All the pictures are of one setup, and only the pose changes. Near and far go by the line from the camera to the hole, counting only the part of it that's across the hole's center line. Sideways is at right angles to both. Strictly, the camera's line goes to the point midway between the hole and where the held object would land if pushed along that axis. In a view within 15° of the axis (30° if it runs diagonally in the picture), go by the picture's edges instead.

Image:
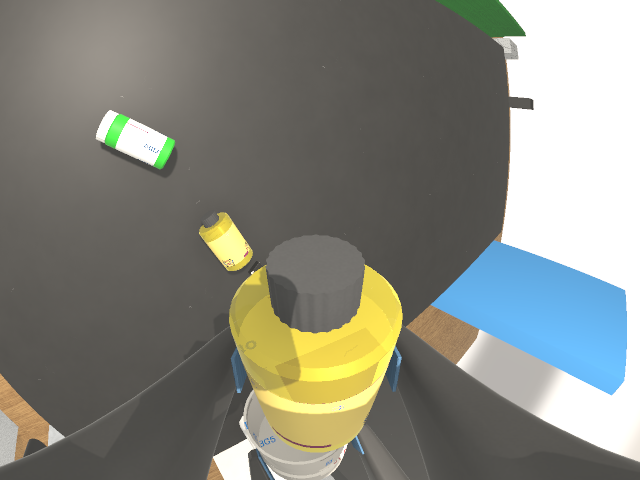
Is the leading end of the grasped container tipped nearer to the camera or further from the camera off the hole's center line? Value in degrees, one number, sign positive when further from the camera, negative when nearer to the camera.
0.0

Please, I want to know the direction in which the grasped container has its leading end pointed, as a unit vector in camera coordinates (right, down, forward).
[0.00, 0.83, 0.56]

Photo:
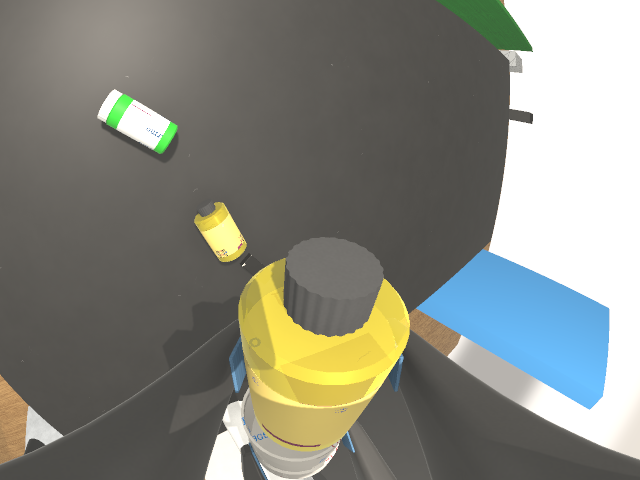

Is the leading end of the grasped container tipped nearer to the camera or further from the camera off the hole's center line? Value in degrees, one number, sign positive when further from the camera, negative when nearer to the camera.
-0.1

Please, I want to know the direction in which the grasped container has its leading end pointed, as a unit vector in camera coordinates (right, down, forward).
[-0.12, 0.81, 0.57]

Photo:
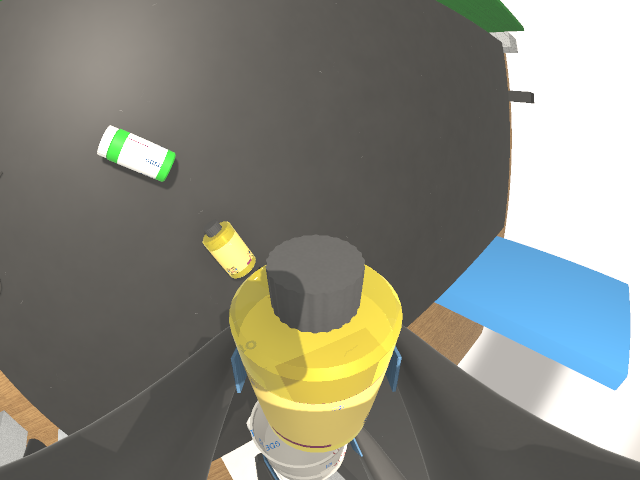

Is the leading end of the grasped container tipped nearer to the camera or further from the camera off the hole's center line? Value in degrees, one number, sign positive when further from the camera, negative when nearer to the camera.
-0.3

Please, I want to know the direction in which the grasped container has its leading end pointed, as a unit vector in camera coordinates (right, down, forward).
[0.00, 0.83, 0.56]

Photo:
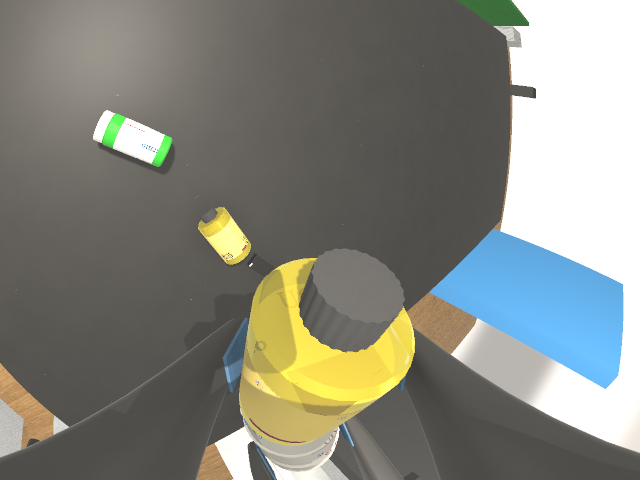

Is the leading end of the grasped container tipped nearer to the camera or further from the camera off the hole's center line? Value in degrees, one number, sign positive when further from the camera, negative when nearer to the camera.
6.4

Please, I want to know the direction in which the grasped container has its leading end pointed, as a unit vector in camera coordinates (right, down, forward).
[-0.28, 0.74, 0.61]

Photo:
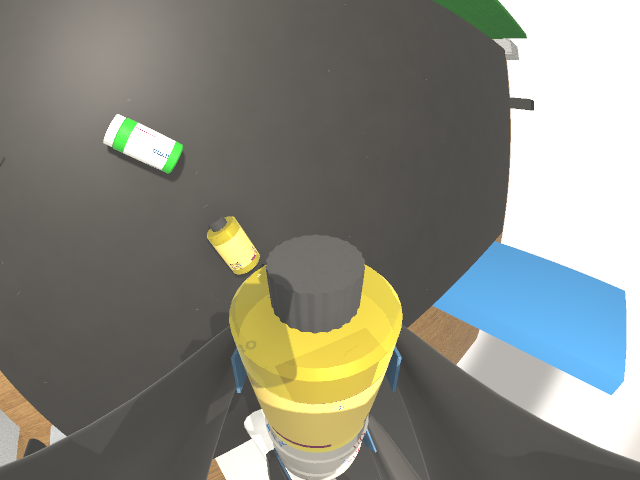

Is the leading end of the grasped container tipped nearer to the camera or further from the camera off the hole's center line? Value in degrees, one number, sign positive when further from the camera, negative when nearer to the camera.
0.0

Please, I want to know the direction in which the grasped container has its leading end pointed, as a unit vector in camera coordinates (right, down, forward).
[0.00, 0.83, 0.56]

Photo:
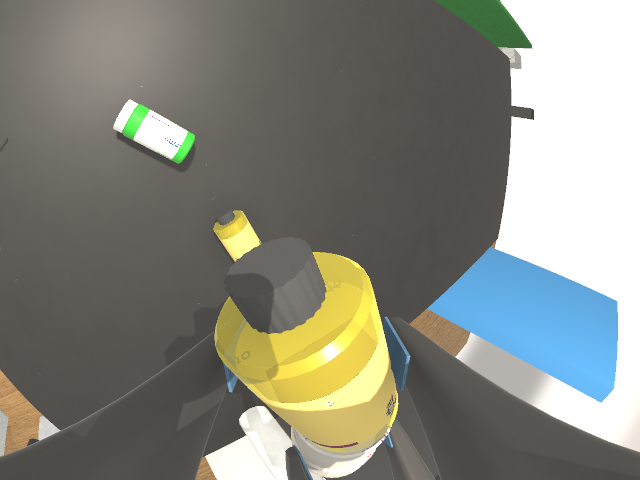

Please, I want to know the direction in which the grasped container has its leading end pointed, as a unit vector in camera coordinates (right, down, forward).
[0.31, 0.80, 0.52]

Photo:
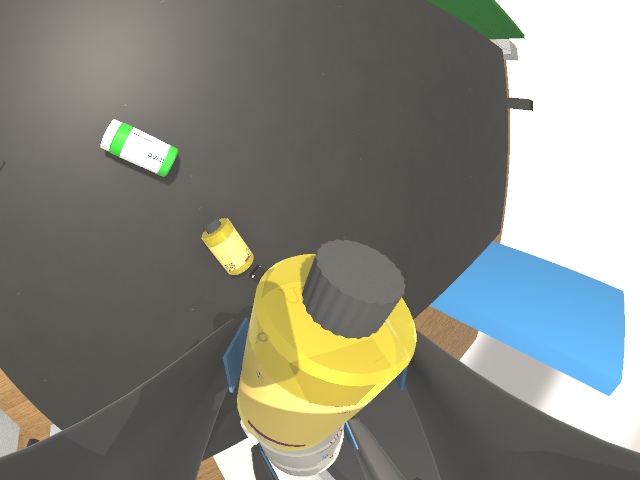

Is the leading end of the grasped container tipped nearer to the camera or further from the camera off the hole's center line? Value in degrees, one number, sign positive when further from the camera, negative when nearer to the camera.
4.5

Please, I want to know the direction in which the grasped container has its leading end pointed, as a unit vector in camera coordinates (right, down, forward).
[-0.29, 0.79, 0.54]

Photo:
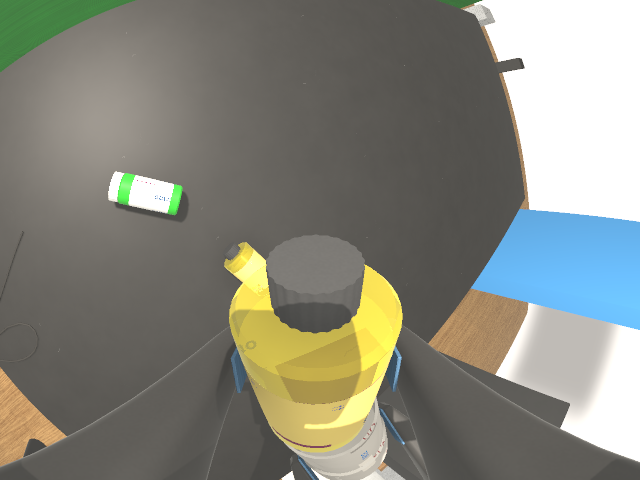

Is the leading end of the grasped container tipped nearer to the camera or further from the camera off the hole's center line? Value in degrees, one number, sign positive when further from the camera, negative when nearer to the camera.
9.5

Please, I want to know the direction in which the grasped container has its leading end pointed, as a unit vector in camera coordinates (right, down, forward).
[0.00, 0.83, 0.56]
